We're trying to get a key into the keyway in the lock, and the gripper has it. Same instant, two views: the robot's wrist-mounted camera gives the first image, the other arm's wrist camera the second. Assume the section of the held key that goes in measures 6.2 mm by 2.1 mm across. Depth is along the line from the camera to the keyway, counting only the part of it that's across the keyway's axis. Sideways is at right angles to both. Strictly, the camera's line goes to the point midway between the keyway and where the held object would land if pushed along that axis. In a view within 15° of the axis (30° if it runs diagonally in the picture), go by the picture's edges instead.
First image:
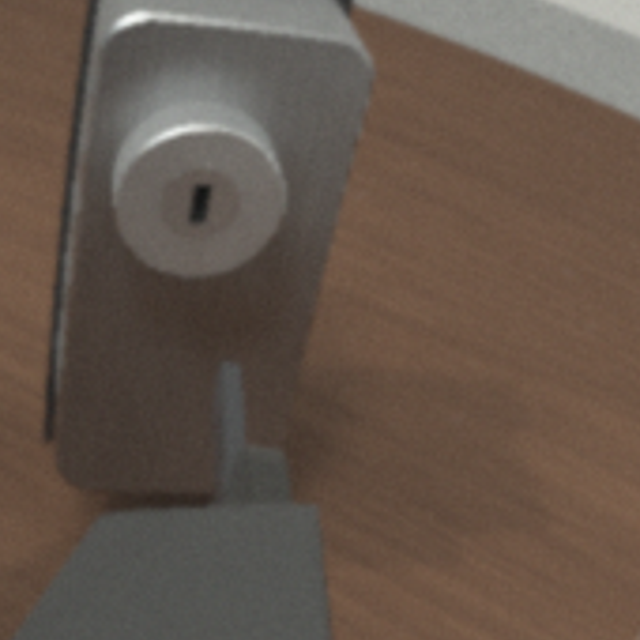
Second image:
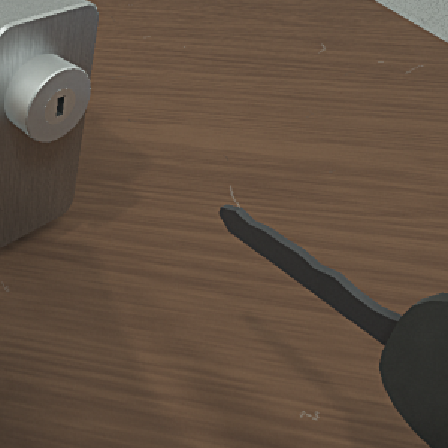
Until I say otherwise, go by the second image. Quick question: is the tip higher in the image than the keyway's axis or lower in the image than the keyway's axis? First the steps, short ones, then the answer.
Tip at (222, 209), keyway at (60, 106)
Gap along the axis ≈ 50.4 mm
Pushed straight in, it lands at (58, 99)
Its miss has a component of 5.2 px toward the top of the picture
Scale that way ≈ 3.32 px/mm
Offset = 5.2 / 3.32 = 1.6 mm
Answer: higher
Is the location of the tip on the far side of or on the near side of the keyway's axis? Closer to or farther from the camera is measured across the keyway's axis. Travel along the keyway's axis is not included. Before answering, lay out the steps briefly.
The second image: tip at (222, 209), keyway at (60, 106)
The first image: tip at (227, 369), keyway at (200, 204)
Let g be the gap along the axis, d the offset away from the second image's camera, and s the offset downward in the second image
s ≈ -1.6 mm
In the second image it looks 39.5 mm out along the axis: 0.81 g + 0.58 d = 39.5
In the first image it looks 0.0 mm across the axis (right is positive): 0.52 d - 0.86 s = 0.0
Solving: g = 50.7 mm, d = -2.6 mm
Answer: near side
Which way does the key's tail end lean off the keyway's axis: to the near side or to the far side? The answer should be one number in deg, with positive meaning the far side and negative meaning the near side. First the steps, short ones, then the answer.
If it were straight, the key would be seen about 73° from end-on
It's seen about 67° from end-on
Its tail end leans 73 - 67 = 6° to the near side, so its tip points to the far side
Answer: -6
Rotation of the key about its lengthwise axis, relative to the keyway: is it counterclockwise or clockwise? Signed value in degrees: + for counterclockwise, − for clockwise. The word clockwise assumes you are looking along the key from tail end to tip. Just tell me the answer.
-3
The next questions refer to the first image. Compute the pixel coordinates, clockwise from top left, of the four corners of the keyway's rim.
(194, 183), (212, 185), (205, 224), (187, 223)
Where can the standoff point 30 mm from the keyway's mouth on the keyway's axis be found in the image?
(216, 302)
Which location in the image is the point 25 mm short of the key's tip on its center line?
(231, 496)
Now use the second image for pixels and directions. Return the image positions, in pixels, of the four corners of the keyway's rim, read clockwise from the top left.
(57, 98), (64, 95), (62, 114), (55, 116)
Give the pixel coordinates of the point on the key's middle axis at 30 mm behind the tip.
(396, 330)
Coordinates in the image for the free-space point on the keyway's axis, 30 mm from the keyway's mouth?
(143, 163)
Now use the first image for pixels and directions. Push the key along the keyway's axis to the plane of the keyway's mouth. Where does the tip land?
(197, 186)
